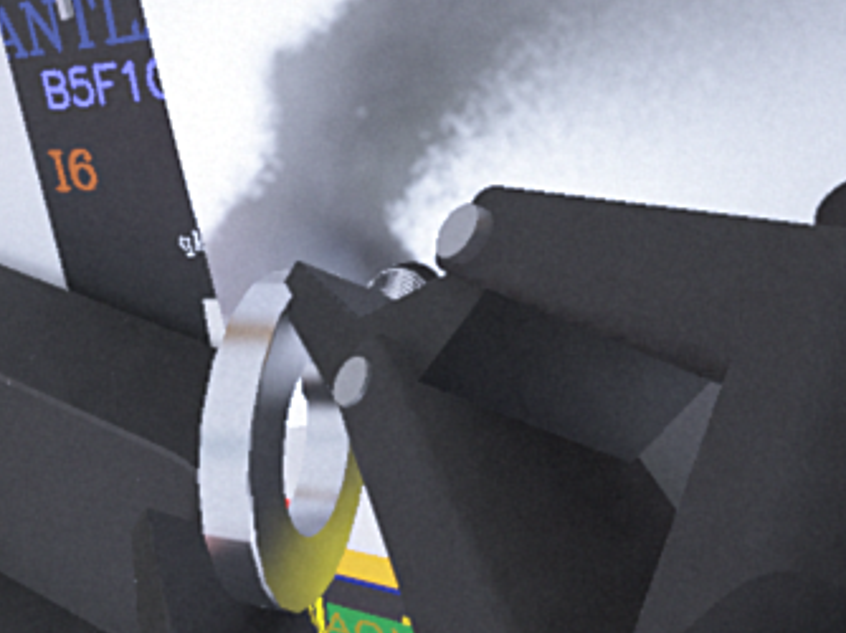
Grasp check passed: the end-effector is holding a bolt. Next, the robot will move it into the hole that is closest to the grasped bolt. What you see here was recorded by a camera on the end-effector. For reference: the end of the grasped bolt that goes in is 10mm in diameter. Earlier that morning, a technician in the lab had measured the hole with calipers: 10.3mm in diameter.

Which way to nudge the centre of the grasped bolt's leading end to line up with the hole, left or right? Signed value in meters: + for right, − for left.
0.0014
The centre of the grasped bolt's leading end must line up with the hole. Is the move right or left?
right
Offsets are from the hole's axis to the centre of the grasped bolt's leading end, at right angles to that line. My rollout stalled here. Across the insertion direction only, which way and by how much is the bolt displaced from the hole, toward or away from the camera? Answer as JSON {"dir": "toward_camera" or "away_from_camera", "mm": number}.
{"dir": "toward_camera", "mm": 1.1}
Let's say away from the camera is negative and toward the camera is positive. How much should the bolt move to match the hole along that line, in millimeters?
-1.1 mm
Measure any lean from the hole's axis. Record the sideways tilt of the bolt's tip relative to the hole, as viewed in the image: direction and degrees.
Right, 17°
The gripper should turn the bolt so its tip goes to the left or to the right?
So the tip goes to the left.
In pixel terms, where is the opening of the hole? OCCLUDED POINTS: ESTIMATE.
[407, 291]
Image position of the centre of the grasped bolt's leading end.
[398, 295]
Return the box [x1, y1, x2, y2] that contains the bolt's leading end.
[368, 268, 429, 321]
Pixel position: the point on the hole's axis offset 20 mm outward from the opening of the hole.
[415, 349]
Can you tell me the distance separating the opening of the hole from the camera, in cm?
16.4 cm
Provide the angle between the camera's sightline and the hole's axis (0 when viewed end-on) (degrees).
26°
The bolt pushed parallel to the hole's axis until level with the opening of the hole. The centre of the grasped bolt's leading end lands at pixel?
[397, 287]
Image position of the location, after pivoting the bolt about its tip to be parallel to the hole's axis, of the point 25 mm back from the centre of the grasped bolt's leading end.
[407, 370]
